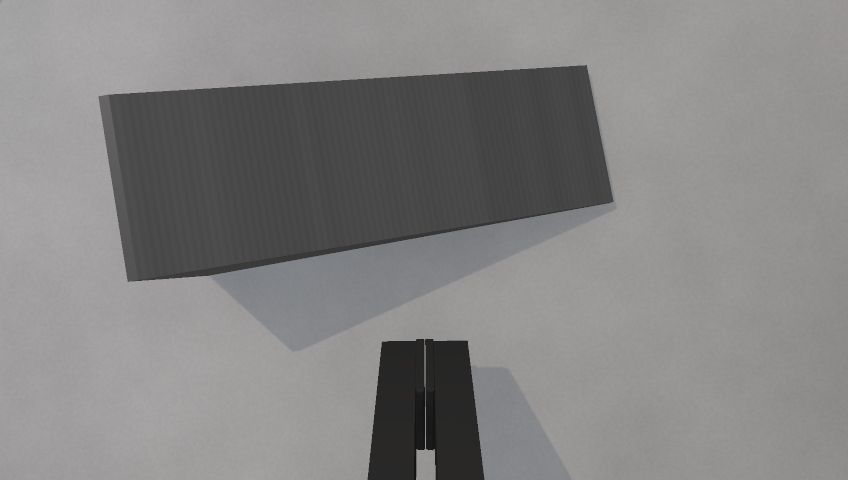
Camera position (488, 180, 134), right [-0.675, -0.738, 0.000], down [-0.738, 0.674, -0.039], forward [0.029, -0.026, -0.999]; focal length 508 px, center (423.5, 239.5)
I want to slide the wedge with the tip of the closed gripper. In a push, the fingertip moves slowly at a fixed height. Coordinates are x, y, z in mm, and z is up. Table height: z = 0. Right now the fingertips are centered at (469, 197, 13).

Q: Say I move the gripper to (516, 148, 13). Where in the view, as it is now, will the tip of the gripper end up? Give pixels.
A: (443, 85)

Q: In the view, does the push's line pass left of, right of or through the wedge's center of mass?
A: Right of it

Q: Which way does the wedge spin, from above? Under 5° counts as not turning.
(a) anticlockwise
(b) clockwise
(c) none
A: a

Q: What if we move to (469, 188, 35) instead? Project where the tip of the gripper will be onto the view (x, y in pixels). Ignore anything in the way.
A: (461, 358)

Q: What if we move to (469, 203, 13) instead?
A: (406, 384)

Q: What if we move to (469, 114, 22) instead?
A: (698, 123)
